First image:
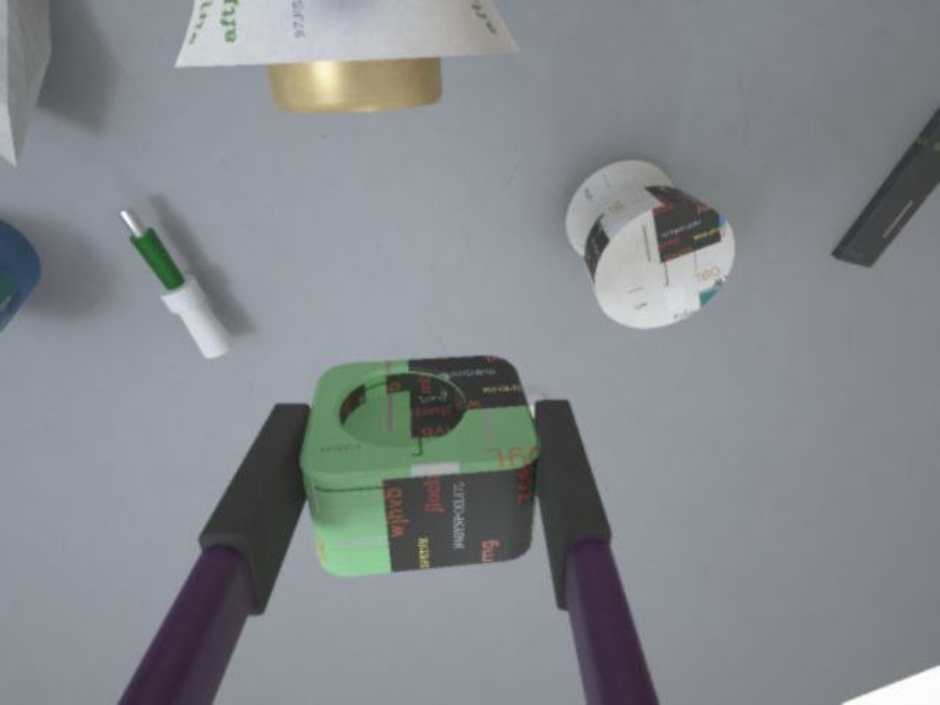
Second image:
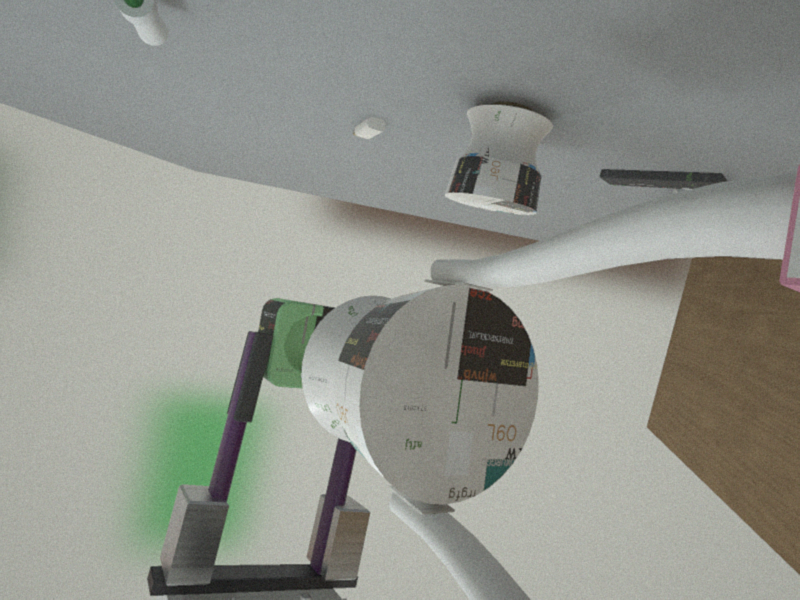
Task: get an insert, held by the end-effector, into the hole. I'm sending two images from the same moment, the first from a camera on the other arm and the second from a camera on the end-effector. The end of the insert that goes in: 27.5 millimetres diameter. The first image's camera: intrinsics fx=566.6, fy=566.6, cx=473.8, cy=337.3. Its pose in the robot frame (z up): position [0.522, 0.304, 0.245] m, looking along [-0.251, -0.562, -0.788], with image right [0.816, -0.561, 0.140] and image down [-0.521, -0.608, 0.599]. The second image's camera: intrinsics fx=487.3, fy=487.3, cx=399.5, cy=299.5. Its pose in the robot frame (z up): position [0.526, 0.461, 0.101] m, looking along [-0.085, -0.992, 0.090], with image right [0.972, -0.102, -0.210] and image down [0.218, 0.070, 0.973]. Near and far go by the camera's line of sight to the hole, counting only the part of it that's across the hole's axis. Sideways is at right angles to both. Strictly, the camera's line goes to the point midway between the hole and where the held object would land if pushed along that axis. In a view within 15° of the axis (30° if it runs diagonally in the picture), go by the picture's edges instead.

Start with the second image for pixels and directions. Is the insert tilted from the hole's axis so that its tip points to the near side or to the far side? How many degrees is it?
3° to the far side
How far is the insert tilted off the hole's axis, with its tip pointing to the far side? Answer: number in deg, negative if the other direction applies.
3
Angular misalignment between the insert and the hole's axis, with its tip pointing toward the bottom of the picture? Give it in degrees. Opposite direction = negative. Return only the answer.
2
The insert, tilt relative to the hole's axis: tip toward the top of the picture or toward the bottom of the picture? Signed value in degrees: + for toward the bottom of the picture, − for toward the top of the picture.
2
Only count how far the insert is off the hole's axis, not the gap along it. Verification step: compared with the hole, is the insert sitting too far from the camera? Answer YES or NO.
NO
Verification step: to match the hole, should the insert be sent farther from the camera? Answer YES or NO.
YES
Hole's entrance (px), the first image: [402, 402]
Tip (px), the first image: [360, 104]
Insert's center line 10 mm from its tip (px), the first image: [352, 36]
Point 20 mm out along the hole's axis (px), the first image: [397, 323]
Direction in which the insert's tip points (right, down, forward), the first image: [0.04, 0.89, 0.45]
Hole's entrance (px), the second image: [314, 344]
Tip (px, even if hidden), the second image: [365, 366]
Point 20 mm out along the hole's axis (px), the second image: [330, 350]
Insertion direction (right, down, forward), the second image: [-0.51, -0.06, 0.86]
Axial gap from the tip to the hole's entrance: 61.6 mm
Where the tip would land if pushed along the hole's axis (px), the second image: [307, 343]
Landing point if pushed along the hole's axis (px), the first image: [386, 404]
